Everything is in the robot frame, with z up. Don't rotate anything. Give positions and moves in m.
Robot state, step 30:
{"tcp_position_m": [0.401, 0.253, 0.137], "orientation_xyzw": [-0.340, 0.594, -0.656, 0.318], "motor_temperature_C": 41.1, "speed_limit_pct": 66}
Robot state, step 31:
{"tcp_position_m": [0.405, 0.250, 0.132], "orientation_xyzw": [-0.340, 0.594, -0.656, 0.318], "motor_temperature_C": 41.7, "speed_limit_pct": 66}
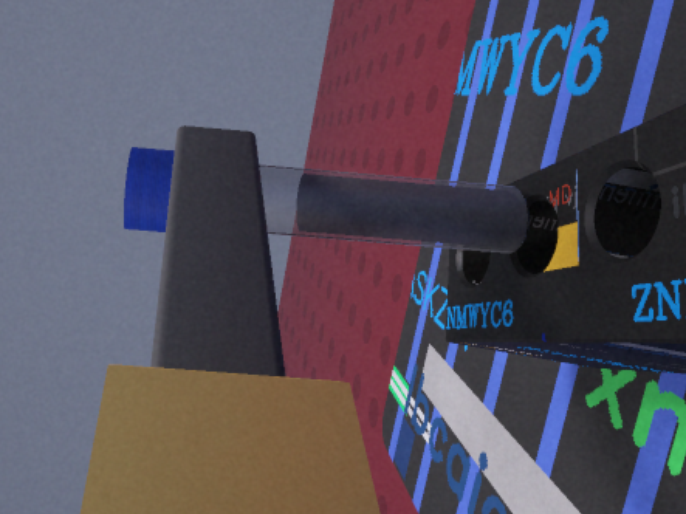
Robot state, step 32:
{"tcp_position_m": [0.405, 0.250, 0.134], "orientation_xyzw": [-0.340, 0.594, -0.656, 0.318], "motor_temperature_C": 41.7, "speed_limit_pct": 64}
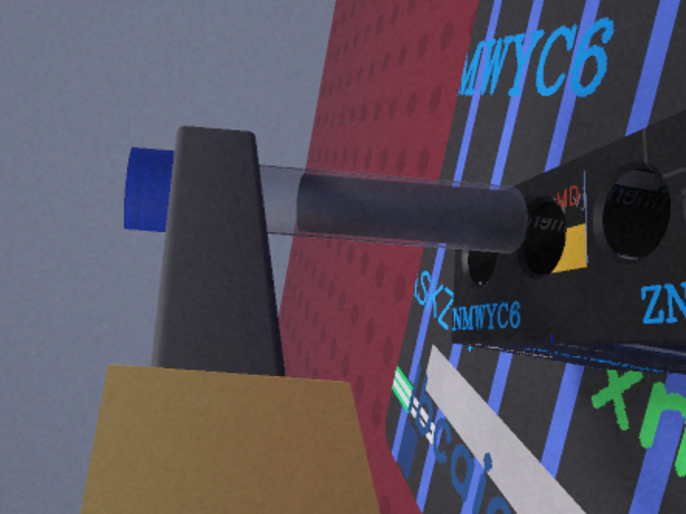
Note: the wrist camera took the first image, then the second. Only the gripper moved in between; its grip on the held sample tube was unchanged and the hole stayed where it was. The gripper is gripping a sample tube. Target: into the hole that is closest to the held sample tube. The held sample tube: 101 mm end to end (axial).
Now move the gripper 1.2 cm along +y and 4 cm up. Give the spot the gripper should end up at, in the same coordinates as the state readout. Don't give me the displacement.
[0.405, 0.262, 0.174]
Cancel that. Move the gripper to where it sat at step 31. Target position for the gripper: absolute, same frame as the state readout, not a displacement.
[0.405, 0.250, 0.132]
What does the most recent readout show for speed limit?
64%
